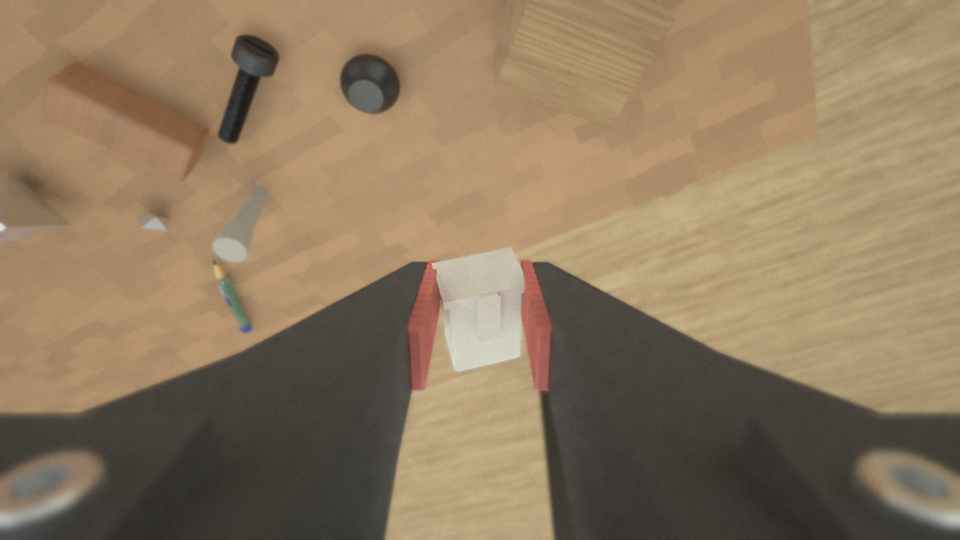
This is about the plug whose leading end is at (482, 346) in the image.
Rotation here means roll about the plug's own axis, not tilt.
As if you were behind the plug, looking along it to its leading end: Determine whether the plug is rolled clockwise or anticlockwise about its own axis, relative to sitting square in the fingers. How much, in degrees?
15° anticlockwise
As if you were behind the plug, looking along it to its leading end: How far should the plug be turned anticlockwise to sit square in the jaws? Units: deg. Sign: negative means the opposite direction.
-15
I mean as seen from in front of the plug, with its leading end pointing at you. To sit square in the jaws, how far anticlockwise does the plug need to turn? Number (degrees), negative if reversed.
+15
